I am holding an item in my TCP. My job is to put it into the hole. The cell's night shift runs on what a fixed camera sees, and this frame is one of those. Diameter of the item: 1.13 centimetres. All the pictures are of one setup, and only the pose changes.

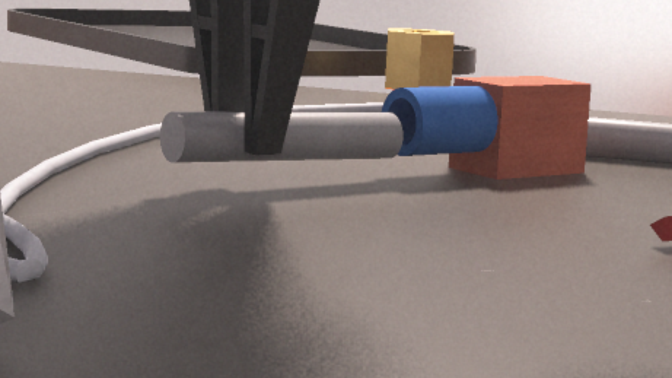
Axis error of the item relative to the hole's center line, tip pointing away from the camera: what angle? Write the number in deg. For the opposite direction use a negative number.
0
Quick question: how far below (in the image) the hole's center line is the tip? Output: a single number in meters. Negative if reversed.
0.0032
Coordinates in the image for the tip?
(388, 135)
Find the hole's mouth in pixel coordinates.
(401, 122)

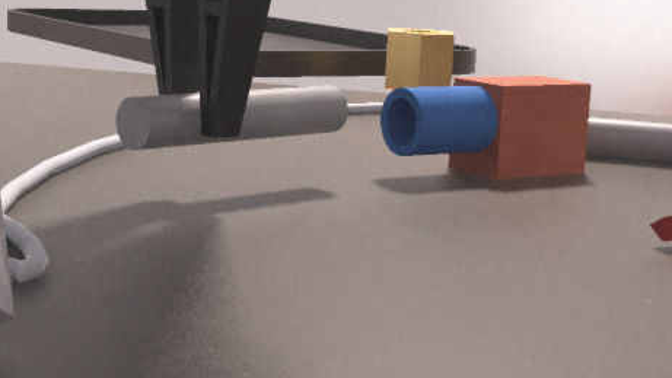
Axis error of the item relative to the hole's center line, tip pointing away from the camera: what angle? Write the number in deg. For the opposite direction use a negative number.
11
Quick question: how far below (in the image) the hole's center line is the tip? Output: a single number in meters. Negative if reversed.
-0.0039
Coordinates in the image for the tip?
(330, 108)
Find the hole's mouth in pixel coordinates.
(401, 122)

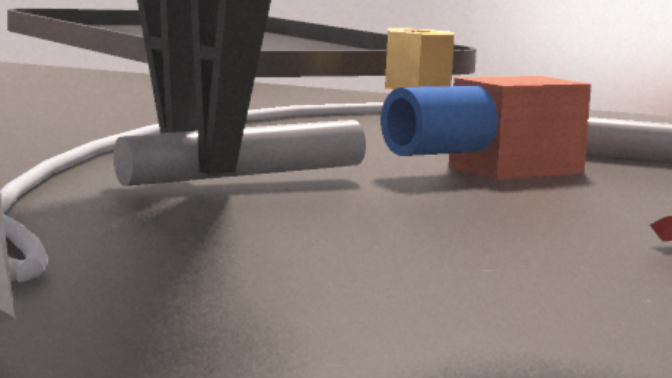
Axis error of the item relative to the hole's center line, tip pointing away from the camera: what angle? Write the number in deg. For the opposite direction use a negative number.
-5
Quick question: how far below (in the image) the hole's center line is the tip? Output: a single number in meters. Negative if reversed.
0.0046
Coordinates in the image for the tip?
(353, 142)
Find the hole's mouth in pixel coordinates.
(401, 122)

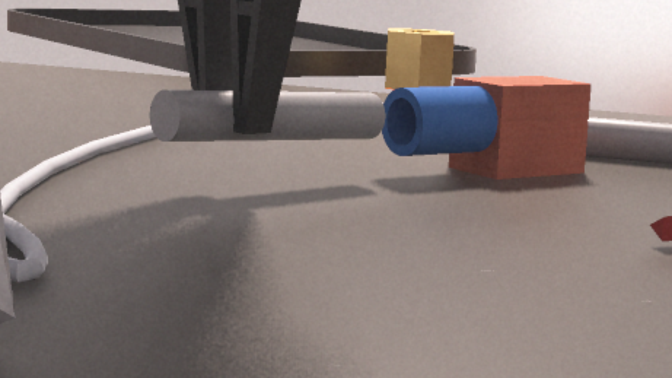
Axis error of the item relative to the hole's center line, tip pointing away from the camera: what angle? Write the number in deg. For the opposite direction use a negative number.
6
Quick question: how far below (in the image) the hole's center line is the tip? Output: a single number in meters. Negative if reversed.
-0.0018
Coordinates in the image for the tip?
(369, 115)
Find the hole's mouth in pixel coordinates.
(401, 122)

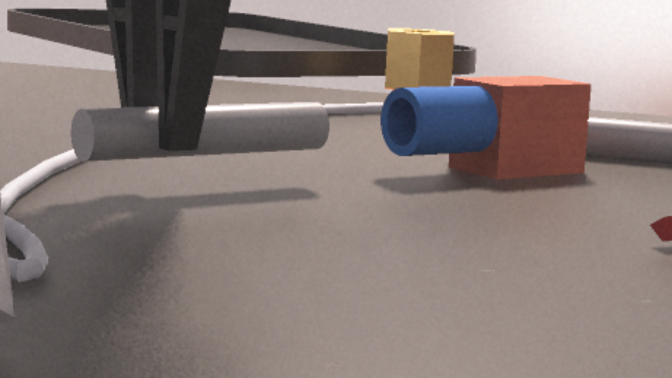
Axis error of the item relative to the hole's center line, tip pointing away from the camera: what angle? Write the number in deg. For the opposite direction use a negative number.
0
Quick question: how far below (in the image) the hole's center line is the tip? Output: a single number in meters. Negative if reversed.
0.0000
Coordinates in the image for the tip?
(315, 125)
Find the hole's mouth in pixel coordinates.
(401, 122)

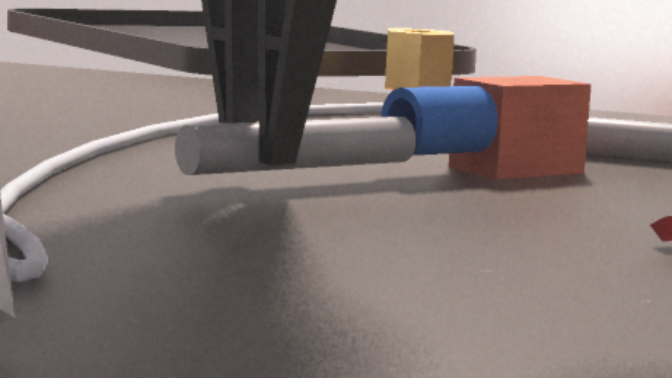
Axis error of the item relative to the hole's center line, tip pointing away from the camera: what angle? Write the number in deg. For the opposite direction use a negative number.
0
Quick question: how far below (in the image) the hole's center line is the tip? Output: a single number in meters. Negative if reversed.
0.0043
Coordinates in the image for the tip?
(401, 139)
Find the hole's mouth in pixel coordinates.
(401, 122)

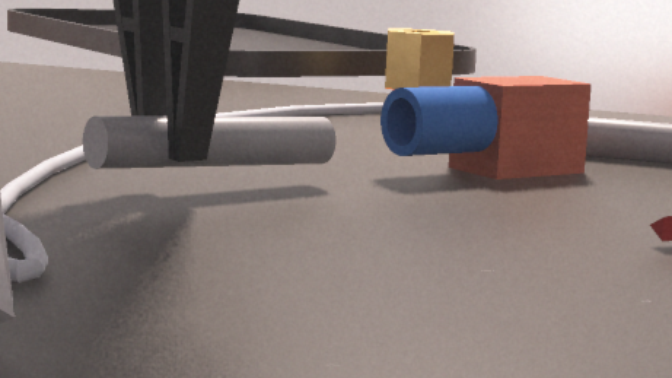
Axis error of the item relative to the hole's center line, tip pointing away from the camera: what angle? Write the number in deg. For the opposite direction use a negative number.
2
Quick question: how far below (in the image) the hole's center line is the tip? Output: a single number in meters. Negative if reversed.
0.0036
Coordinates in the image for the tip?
(321, 140)
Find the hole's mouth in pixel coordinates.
(401, 122)

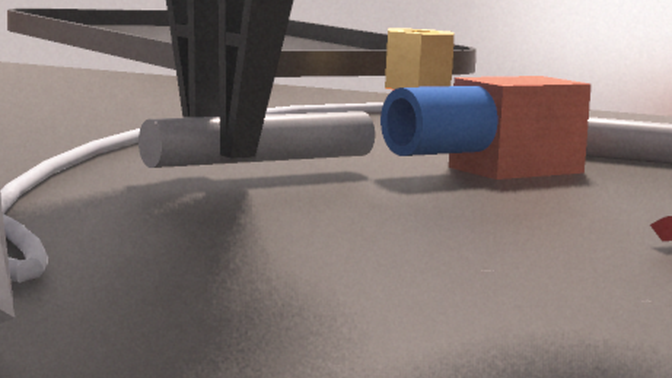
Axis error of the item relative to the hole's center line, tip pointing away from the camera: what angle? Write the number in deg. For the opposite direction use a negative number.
0
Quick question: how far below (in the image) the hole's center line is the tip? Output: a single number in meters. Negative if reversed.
0.0025
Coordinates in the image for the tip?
(361, 133)
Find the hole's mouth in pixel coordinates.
(401, 122)
